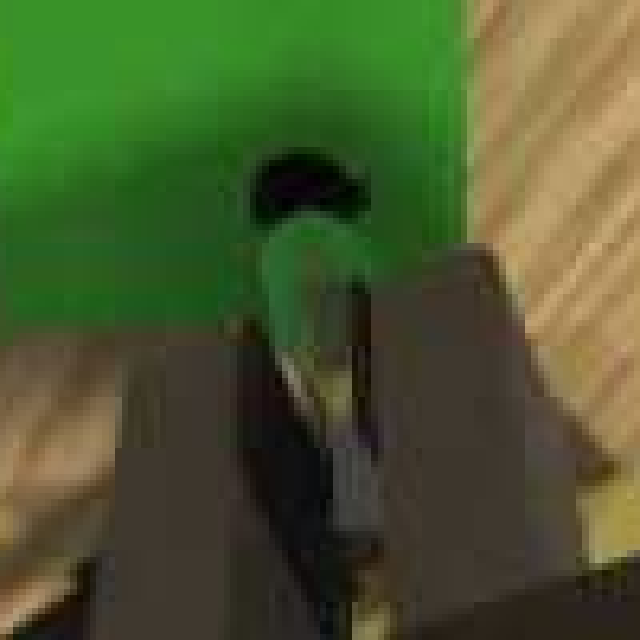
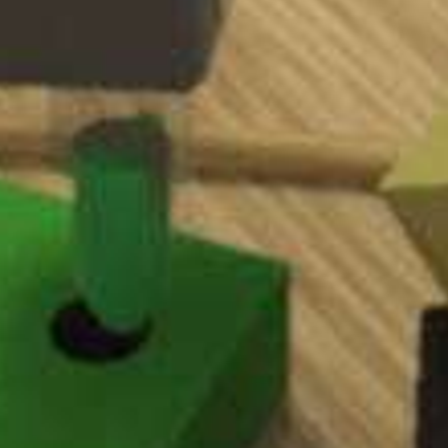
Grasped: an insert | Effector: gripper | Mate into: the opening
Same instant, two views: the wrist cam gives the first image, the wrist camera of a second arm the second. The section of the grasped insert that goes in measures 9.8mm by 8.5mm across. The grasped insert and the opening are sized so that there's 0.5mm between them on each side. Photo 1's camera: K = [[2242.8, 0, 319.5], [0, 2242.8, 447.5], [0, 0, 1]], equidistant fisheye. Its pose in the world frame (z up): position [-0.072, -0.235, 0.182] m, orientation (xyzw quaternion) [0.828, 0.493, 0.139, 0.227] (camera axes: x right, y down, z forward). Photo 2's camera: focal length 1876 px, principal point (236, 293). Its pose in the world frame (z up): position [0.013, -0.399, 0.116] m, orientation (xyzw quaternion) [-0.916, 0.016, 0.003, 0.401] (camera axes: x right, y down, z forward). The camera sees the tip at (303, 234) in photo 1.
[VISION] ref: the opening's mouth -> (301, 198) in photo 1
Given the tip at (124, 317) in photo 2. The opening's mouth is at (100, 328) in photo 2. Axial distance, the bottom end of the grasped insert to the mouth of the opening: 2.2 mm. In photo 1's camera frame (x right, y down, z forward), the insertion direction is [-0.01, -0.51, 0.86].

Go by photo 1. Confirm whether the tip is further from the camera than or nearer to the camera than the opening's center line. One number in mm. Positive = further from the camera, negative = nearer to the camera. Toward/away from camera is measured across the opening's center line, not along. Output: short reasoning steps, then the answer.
Photo 1: tip at (303, 234), opening at (301, 198)
Photo 2: tip at (124, 317), opening at (100, 328)
Let g be the gap along the axis, d the offset away from photo 1's camera, and s the offset to the right in photo 1
s ≈ 0.2 mm
In photo 1 it looks 3.2 mm out along the axis: 0.41 g + 0.91 d = 3.2
In photo 2 it looks 0.7 mm out along the axis: 0.72 g - 0.38 d + 0.57 s = 0.7
Solving: g = 2.2 mm, d = 2.5 mm
So: +2.5

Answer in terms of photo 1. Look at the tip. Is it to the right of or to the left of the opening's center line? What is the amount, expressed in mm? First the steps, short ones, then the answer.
Tip at (303, 234), opening at (301, 198)
Gap along the axis ≈ 2.2 mm
Pushed straight in, it lands at (303, 224)
Its miss has a component of 2.4 px to the right
Scale that way ≈ 11.09 px/mm
Offset = 2.4 / 11.09 = 0.2 mm
So: right, 0.2 mm

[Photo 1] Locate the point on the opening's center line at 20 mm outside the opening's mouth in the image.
(301, 299)

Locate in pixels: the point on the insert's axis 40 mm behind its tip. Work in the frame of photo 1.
(360, 462)

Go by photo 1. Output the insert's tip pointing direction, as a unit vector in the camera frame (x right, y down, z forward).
[-0.11, -0.51, 0.86]

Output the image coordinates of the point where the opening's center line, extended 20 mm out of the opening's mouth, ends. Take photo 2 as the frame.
(84, 155)

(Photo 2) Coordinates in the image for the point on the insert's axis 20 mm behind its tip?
(121, 128)

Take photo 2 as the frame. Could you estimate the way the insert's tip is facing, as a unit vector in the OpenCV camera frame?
[-0.02, 0.80, 0.61]

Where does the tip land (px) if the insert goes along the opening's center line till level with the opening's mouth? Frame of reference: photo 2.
(125, 335)
